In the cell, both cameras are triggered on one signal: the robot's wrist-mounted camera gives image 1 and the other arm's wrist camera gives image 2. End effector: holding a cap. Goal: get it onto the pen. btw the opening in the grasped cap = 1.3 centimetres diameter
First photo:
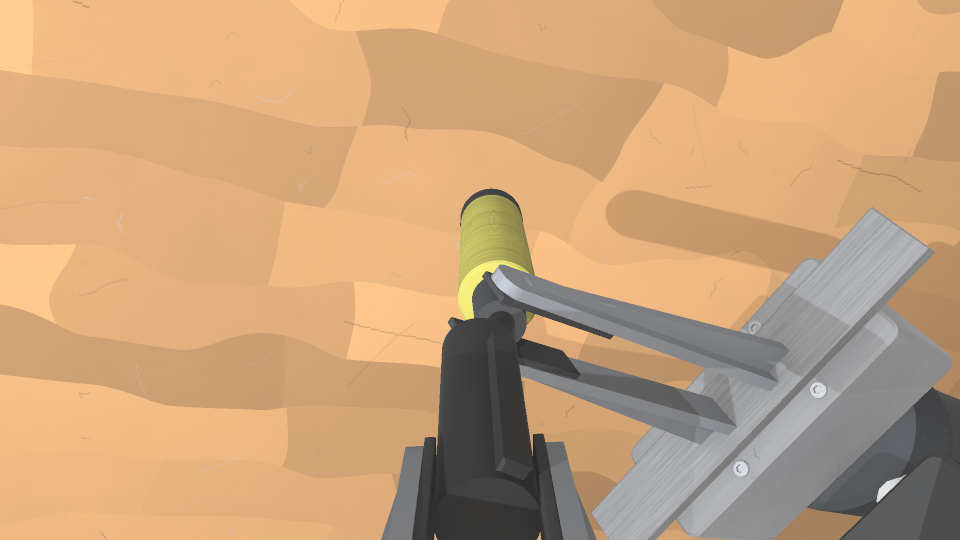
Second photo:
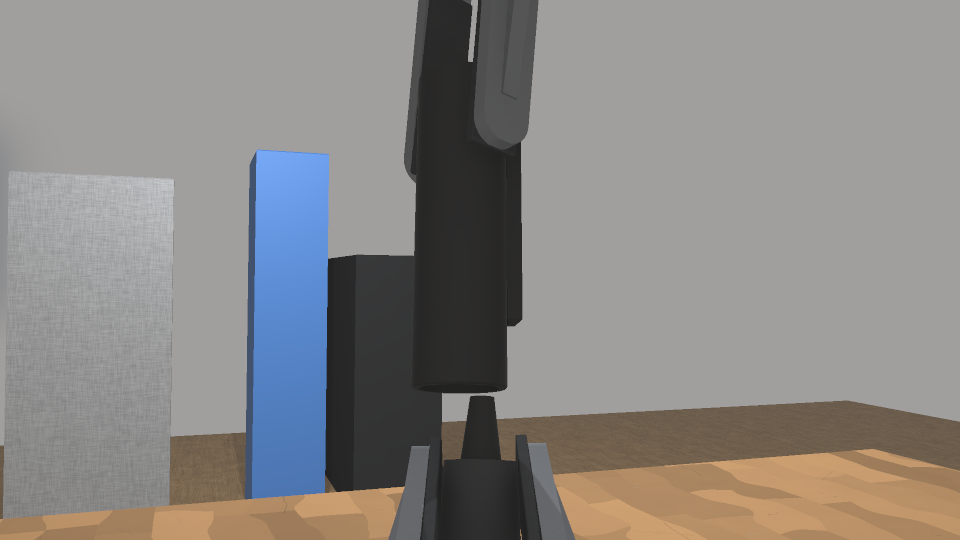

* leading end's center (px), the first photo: (479,351)
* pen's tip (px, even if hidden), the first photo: (502,342)
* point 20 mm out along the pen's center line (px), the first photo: (506,389)
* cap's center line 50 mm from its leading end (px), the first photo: (486,508)
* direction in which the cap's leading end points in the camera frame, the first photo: [-0.02, -0.36, 0.93]
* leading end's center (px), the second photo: (459,388)
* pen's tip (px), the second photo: (482,397)
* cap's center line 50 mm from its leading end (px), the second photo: (462,99)
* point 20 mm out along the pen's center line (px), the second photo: (484,271)
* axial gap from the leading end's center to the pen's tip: 1.6 mm
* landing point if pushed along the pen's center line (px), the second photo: (458,399)
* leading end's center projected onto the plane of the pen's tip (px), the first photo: (479,348)
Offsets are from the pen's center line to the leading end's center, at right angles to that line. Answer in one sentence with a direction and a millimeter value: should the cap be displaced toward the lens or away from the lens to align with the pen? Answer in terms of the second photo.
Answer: It should be displaced 3.3 mm toward the lens.
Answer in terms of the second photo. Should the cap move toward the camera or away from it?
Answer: toward
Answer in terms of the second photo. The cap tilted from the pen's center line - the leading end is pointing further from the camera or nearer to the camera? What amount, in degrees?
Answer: further, 1.4 deg
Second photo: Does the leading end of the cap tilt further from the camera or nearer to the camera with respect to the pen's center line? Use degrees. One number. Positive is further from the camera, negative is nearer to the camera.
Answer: 1.4
